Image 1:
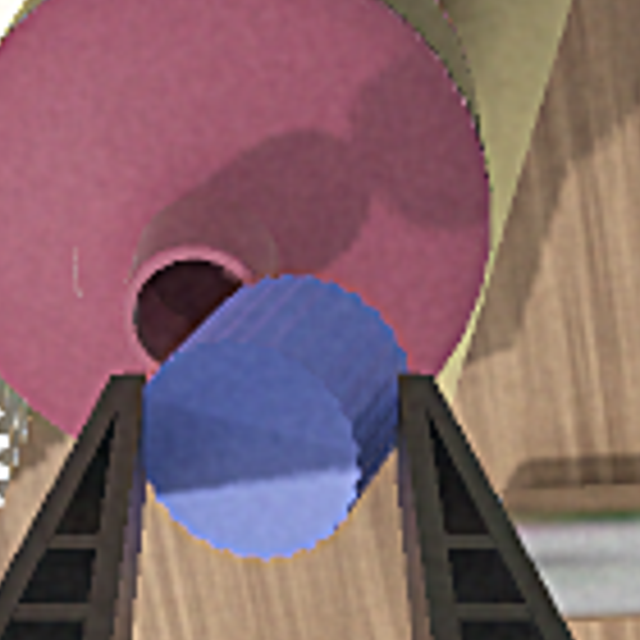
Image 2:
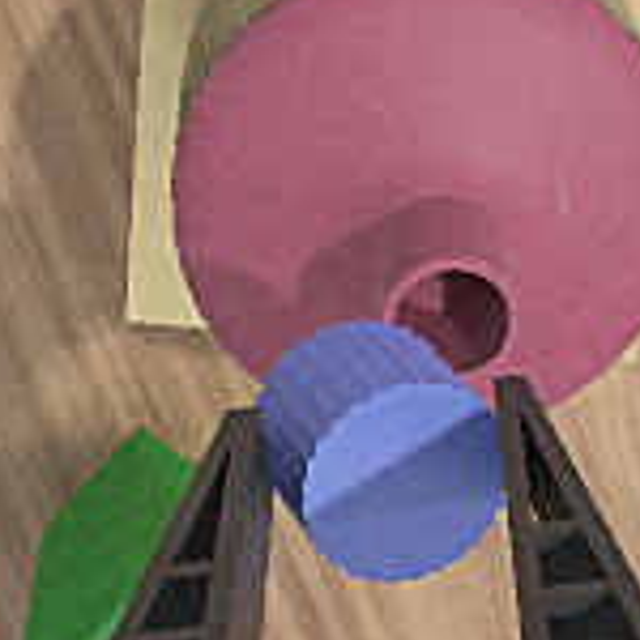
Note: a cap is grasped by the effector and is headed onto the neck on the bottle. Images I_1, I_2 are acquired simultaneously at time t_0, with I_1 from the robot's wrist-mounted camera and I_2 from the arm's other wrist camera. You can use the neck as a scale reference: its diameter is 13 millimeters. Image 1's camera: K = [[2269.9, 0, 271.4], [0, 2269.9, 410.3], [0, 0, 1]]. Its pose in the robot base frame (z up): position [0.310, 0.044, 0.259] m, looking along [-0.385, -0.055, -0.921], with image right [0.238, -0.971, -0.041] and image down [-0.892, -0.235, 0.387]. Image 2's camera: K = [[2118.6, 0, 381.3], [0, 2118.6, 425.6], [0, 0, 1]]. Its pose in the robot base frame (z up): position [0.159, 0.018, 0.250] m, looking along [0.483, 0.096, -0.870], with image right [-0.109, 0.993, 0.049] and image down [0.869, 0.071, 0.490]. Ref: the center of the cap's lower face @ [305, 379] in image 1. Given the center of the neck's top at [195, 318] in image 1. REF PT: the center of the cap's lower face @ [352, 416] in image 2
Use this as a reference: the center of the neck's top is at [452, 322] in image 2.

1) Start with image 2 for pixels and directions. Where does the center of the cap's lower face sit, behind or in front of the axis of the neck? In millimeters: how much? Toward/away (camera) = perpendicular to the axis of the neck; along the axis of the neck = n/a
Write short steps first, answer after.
Image 2: leading end at [352, 416], neck at [452, 322]
Image 1: leading end at [305, 379], neck at [195, 318]
Let g be the gap along the axis, d the offset away from image 2's camera, and s the offset to the right in image 2
s ≈ -9.7 mm
In image 2 it looks 6.3 mm out along the axis: 0.45 g + 0.89 d + 0.05 s = 6.3
In image 1 it looks 3.0 mm out along the axis: 0.36 g - 0.92 d + 0.17 s = 3.0
Solving: g = 14.1 mm, d = 0.5 mm
Answer: 0.5 mm behind
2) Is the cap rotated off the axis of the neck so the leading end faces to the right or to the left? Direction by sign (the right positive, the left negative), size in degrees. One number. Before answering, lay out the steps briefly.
Leading end at [352, 416]
10 mm back along its center line: [392, 465]
If it were straight, that would be at [356, 477]
The difference has a component of 36.9 px to the right
At about 12.45 px/mm, that's 36.9 / 12.45 = 3.0 mm
Its back end leans asin(3.0 / 10) = 17° that way, so its leading end points to the left
Answer: -17
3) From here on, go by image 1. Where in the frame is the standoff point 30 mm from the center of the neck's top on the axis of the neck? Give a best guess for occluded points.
[165, 463]
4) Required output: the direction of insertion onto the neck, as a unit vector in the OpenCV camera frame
[0.04, -0.39, 0.92]
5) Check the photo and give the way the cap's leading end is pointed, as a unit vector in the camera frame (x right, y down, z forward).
[0.34, -0.39, 0.86]
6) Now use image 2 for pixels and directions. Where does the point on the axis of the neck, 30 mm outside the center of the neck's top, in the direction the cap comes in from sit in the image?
[481, 495]
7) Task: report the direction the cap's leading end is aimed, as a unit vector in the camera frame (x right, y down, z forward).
[-0.34, -0.40, 0.85]
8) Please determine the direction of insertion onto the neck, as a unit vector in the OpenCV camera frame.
[-0.05, -0.49, 0.87]
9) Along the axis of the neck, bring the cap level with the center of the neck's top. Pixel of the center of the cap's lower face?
[346, 340]
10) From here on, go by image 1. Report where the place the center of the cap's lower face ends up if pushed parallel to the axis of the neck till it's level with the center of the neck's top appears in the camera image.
[310, 316]
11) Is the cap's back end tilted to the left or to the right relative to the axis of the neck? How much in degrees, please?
17 degrees left
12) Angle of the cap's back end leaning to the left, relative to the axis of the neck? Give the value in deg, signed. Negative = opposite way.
17
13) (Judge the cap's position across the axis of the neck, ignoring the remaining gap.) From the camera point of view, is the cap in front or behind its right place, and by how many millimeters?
In front, 1.6 mm
